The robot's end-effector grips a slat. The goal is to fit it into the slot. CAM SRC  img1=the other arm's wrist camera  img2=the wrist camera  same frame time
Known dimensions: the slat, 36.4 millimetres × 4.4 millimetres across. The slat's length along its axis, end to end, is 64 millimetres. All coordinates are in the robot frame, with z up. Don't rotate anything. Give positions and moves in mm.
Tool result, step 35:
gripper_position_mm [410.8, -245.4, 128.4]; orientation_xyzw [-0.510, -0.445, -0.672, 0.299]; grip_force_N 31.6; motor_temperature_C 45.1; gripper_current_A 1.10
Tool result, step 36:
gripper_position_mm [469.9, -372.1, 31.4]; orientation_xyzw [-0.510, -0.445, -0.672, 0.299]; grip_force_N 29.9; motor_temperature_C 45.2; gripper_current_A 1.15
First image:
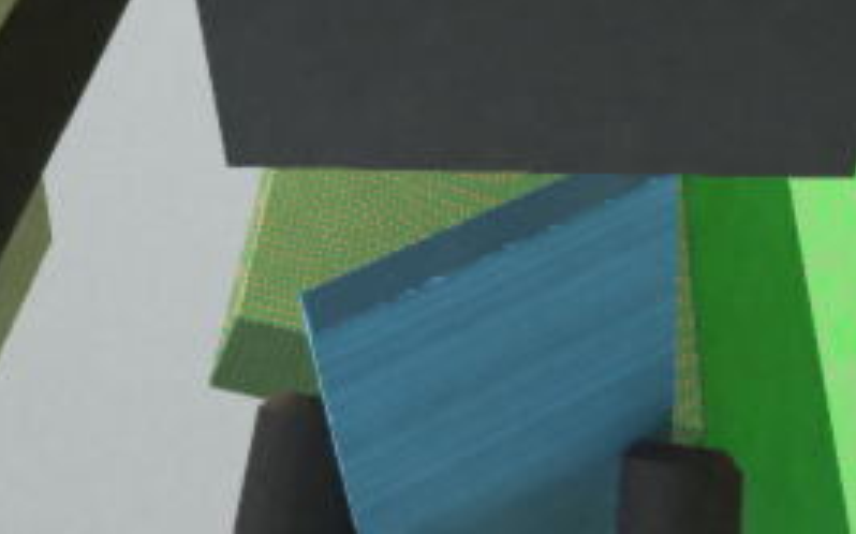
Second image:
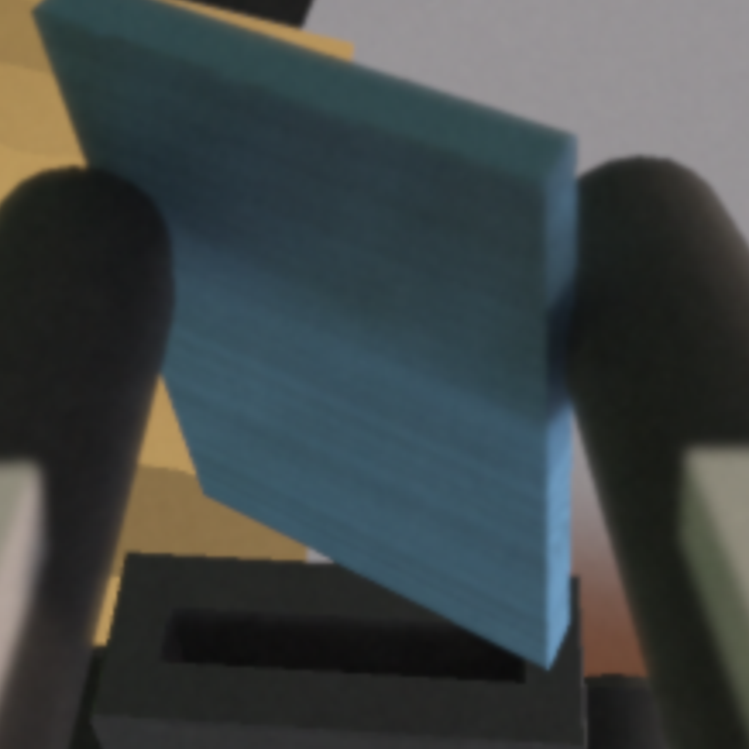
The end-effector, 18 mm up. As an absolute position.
[469.9, -372.1, 49.4]
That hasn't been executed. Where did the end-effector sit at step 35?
[410.8, -245.4, 128.4]
